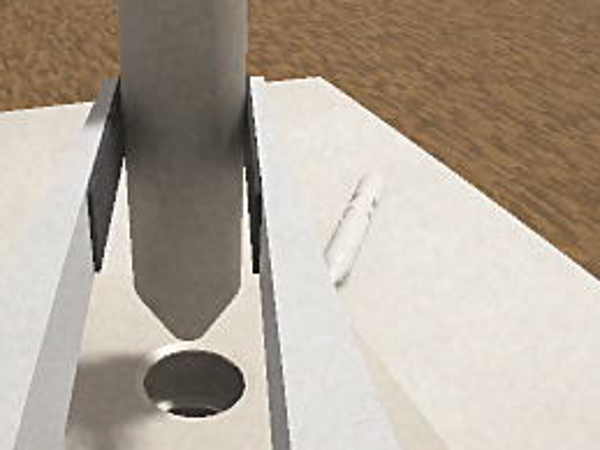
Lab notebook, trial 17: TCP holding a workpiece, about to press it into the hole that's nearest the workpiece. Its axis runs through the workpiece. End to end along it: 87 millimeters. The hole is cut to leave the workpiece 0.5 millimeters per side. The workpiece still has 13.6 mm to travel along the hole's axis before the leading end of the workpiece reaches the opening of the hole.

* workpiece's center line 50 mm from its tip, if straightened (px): [192, 99]
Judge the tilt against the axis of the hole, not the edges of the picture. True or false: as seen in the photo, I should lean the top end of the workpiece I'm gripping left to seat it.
False
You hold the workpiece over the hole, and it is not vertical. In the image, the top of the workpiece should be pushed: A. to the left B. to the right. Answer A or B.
B
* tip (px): [188, 328]
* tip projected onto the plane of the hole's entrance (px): [187, 377]
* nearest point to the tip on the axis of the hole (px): [195, 330]
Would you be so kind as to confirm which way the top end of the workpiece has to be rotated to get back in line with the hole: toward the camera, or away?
Away
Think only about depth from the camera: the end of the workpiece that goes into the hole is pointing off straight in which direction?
Away from the camera
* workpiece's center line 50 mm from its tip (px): [183, 105]
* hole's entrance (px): [194, 379]
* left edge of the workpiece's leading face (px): [170, 328]
